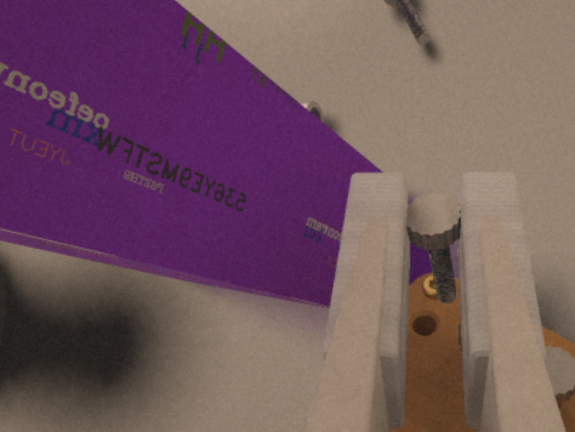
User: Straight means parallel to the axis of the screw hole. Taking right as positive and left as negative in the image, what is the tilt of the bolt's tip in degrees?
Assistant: 7°
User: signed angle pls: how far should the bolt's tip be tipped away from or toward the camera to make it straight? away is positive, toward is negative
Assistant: -2°
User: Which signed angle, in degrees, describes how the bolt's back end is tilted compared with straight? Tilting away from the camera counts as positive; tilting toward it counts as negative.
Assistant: -2°
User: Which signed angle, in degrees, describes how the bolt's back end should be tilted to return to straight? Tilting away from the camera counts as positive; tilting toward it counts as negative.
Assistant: +2°
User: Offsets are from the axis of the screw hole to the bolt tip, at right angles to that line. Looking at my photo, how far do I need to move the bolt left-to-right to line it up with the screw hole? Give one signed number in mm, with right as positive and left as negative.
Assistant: -5 mm
